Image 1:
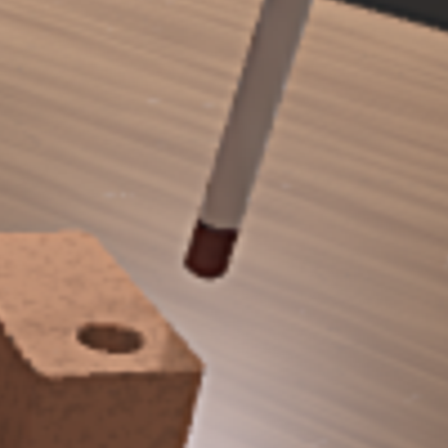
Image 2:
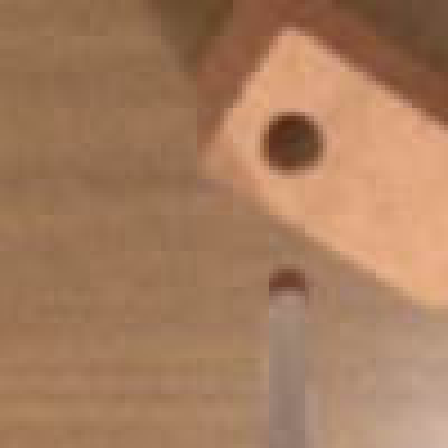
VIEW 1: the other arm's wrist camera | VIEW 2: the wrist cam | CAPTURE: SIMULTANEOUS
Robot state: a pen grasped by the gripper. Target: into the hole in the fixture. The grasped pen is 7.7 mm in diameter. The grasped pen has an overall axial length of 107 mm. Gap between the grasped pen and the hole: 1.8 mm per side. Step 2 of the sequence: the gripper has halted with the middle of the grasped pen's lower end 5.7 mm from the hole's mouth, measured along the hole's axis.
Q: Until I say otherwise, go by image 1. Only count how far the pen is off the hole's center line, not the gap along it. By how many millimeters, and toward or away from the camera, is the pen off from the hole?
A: 21.7 mm away from the camera.
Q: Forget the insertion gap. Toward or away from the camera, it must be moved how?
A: Toward the camera
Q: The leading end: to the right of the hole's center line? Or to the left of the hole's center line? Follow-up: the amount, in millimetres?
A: 13.4 mm right
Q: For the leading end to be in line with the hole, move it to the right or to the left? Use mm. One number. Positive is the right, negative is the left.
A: -13.4
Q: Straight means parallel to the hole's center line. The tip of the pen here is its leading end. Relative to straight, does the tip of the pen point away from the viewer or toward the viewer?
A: away
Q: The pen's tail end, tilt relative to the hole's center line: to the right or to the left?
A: right
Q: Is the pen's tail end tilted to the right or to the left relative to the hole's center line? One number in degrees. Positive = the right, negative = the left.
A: +4
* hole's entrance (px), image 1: (110, 337)
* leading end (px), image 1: (203, 271)
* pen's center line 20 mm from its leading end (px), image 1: (235, 170)
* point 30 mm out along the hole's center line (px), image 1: (143, 174)
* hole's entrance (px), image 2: (291, 143)
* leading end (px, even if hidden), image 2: (288, 283)
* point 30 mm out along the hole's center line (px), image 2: (309, 214)
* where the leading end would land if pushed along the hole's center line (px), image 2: (285, 270)
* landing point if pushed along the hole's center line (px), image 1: (197, 300)
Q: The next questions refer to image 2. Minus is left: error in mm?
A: -6.3 mm
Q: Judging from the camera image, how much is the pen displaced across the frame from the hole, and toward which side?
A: 6.3 mm toward the left
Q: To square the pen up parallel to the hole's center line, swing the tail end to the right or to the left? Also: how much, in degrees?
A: 5° right
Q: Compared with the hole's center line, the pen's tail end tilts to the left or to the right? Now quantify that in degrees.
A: 5° left
